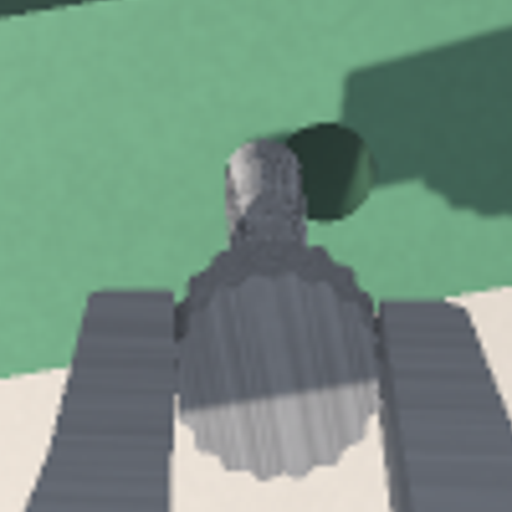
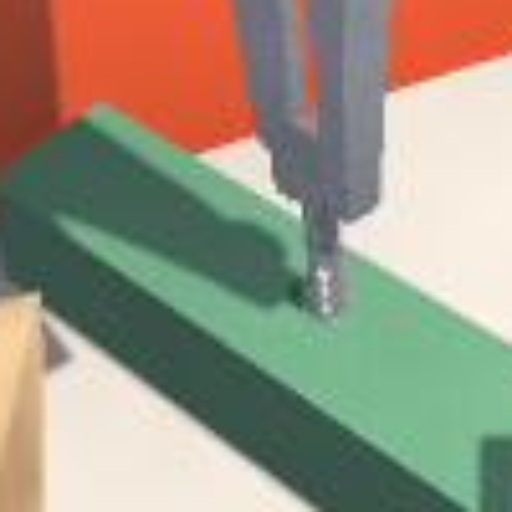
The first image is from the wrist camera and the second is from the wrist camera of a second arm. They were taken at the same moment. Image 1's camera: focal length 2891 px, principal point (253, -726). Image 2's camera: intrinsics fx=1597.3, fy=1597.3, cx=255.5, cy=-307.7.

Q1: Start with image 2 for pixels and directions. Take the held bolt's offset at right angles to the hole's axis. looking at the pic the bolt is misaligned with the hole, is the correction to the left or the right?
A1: to the left
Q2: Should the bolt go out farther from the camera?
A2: Yes
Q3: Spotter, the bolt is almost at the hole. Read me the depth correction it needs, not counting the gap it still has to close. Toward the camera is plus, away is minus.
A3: -2.6 mm
